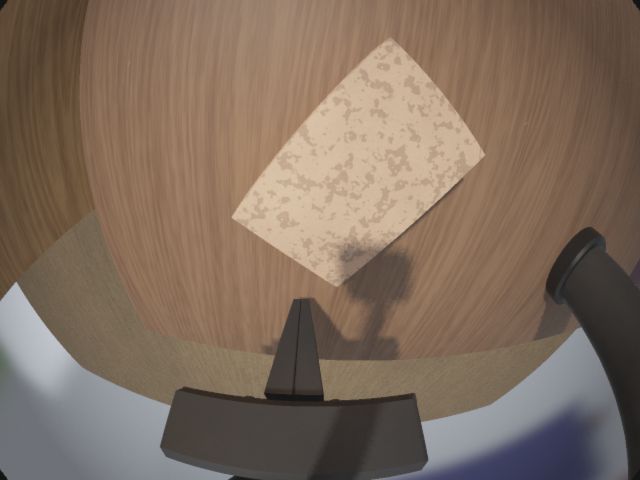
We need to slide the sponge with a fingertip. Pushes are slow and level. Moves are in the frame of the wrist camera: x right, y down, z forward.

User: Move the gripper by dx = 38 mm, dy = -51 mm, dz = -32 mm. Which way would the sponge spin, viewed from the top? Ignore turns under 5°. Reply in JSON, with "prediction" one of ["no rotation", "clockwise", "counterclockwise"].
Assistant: {"prediction": "counterclockwise"}

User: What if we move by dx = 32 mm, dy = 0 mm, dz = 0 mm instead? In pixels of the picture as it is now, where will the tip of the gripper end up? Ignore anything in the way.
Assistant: (350, 302)

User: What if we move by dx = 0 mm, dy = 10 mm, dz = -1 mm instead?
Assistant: (301, 318)
